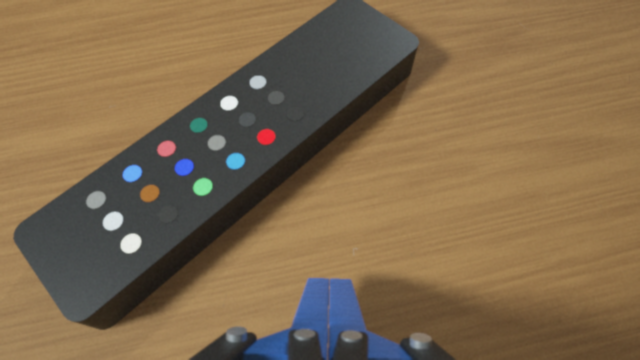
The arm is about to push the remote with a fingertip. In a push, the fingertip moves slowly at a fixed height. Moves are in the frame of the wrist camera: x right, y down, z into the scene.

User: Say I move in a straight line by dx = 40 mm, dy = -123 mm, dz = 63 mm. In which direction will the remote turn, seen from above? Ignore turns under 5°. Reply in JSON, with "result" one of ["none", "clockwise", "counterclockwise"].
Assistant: {"result": "counterclockwise"}

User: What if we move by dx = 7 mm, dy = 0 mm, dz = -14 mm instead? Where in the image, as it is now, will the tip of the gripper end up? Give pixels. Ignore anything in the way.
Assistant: (353, 323)

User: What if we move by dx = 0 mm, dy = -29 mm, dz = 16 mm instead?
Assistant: (328, 220)

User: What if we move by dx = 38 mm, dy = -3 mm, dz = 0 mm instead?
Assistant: (440, 300)

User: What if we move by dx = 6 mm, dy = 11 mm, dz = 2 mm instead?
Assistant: (346, 338)
